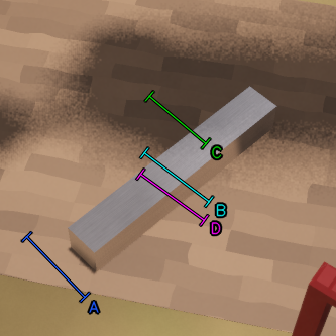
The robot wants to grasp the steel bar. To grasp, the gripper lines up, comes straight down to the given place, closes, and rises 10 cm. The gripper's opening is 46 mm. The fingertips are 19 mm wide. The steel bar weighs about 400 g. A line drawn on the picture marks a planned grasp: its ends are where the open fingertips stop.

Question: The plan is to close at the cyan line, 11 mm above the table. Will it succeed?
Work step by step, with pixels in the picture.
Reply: Open fingertips: [144, 153] and [209, 201]
Way in: clear.
The fingers overlap it by 9 mm from their tips.
Width at the pads: 20 mm
Once gripped, the pads press on it head-on.
Weight: about 400 g
Center of mass: [176, 174], 2 mm horizontally from the middle of where it's gripped
The pads can hold that.
Answer: Yes
